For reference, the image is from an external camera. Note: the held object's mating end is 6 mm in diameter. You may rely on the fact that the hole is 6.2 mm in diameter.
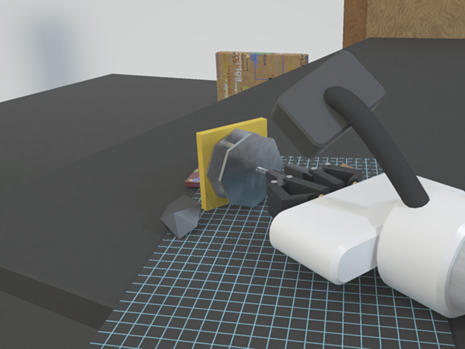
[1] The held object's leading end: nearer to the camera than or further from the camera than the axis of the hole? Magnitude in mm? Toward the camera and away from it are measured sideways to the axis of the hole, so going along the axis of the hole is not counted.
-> 0.6 mm further
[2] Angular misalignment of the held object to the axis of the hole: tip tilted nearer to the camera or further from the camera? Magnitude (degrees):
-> Unclear from this view: somewhere between 7.0° nearer and 21.0° further. I'd look again from closer, or from another side.
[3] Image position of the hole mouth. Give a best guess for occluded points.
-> (258, 167)
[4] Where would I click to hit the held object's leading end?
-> (258, 170)
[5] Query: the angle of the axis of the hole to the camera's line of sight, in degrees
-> 42.0
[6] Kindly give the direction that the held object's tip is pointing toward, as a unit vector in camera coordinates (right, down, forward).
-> [-0.57, -0.28, 0.77]
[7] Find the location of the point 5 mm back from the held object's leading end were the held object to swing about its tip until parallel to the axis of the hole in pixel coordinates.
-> (262, 171)
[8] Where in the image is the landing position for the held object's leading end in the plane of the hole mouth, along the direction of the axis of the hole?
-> (258, 170)
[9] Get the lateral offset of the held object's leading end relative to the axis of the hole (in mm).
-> 2.1
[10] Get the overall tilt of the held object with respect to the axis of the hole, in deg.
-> 0.0
